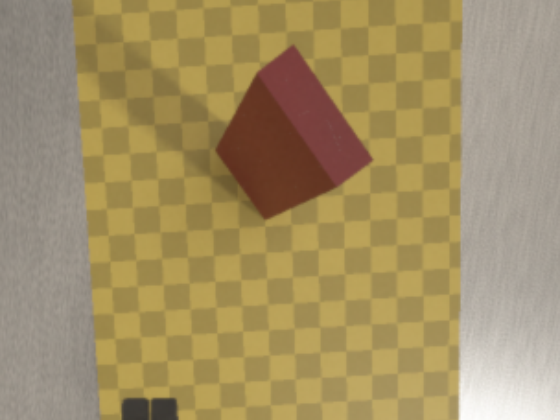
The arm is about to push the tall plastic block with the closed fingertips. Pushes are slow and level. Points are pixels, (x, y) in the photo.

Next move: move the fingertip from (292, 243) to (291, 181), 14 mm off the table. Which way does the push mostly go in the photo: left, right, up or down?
up

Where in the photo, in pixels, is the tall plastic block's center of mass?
(275, 154)

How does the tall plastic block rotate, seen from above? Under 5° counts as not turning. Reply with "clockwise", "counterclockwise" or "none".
counterclockwise
